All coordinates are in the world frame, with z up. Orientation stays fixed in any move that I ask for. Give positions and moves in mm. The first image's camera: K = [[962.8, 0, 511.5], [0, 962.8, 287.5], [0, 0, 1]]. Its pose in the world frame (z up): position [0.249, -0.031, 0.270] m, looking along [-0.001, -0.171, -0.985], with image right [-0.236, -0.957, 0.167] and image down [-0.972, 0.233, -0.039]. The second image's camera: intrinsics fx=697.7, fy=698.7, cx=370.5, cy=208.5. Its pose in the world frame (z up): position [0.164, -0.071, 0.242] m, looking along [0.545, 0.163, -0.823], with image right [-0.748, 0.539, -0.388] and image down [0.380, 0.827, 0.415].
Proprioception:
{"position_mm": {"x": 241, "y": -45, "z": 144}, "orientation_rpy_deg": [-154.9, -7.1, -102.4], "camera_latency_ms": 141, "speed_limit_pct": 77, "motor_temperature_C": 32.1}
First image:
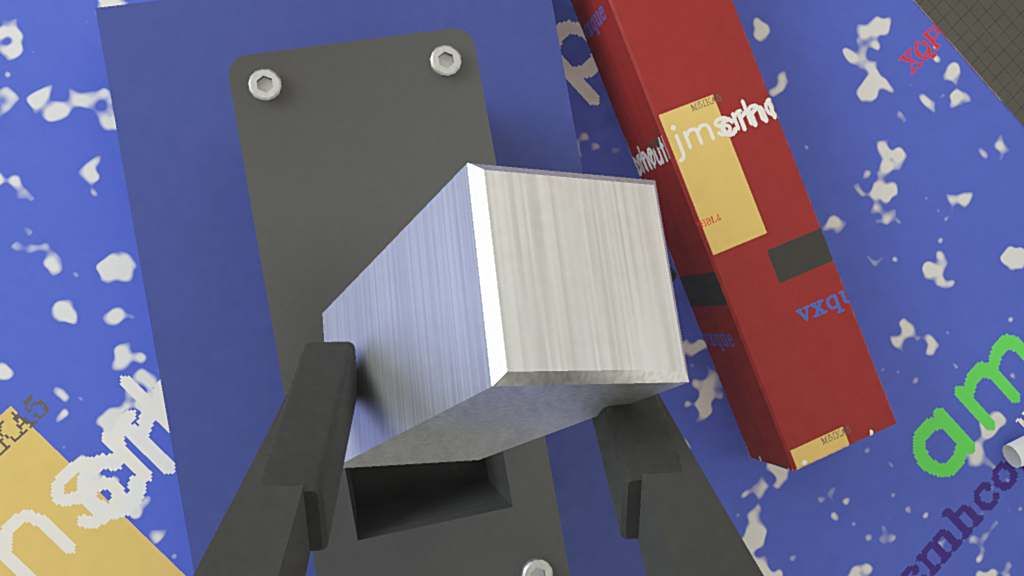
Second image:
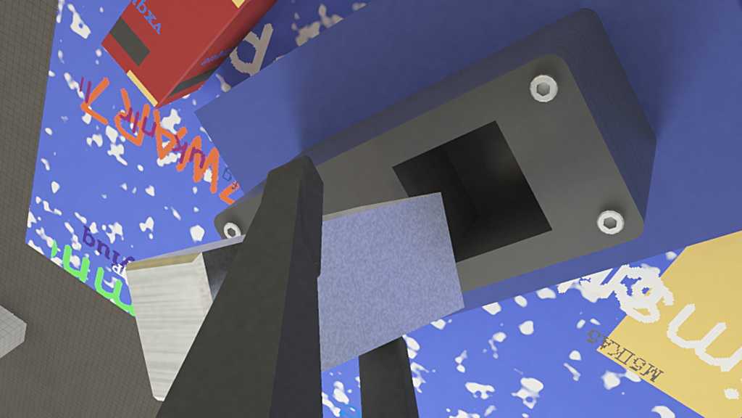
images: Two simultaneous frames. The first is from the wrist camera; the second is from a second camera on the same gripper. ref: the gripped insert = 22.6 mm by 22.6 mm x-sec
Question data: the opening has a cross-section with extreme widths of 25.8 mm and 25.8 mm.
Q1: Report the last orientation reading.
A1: [-154.9, -7.1, -102.4]
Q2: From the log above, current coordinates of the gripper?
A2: {"x": 241, "y": -45, "z": 144}
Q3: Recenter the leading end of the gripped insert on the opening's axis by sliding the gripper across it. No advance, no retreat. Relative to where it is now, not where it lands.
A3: {"x": -11, "y": -2, "z": 0}
